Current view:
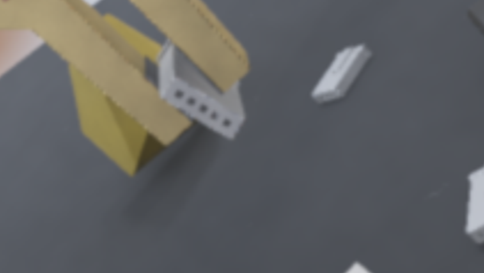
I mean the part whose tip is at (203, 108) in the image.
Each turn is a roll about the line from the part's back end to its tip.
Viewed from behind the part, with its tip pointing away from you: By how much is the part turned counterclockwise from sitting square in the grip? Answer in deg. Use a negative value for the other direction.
-13.2

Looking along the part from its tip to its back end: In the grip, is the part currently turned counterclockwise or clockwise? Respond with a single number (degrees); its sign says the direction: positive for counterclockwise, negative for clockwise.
13.2

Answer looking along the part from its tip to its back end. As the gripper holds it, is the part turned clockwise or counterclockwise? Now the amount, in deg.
counterclockwise, 13.2 degrees
